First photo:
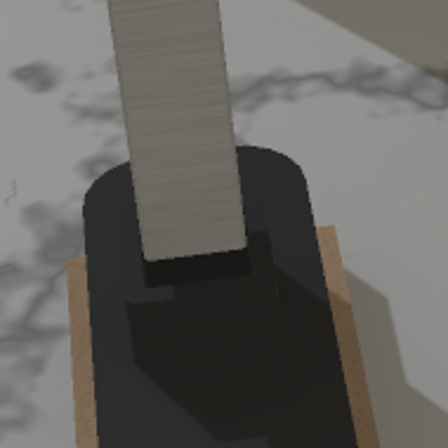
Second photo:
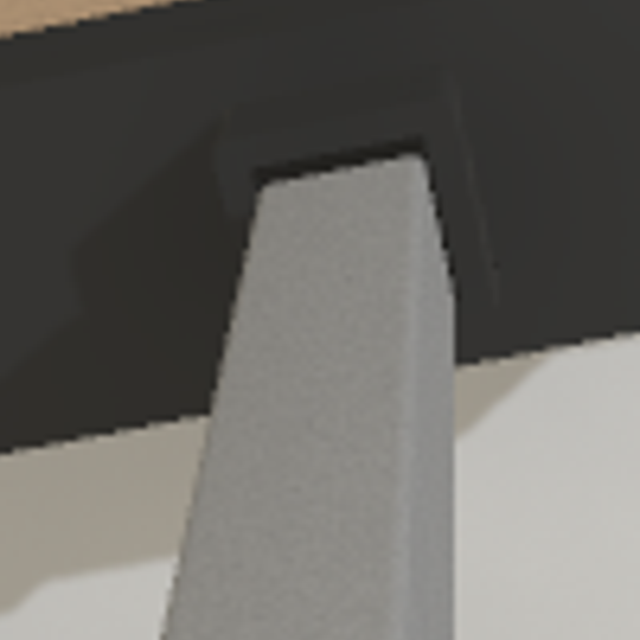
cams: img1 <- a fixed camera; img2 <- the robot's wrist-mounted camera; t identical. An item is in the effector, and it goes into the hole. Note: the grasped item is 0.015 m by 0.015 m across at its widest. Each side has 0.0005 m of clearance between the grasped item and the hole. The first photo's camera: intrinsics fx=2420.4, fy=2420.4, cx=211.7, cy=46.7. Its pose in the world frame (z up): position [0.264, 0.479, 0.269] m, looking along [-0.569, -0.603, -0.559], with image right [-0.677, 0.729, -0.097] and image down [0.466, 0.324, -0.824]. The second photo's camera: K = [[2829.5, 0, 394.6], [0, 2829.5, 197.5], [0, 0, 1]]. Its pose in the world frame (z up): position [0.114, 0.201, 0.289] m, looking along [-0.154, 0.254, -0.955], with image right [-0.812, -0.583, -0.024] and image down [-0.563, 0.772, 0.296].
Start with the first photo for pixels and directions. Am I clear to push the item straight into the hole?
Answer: Yes. It's lined up and straight, so slide it straight in.
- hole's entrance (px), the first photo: [195, 247]
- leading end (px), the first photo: [192, 223]
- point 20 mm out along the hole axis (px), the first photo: [181, 138]
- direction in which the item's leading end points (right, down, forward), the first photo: [0.10, 0.83, 0.56]
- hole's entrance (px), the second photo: [355, 235]
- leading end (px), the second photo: [357, 248]
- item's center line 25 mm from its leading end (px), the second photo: [347, 344]
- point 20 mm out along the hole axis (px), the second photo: [346, 308]
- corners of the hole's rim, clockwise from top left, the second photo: [249, 169], [423, 134], [459, 300], [288, 333]
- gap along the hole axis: 4.3 mm
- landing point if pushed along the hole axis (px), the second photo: [359, 234]
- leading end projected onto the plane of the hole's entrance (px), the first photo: [194, 245]
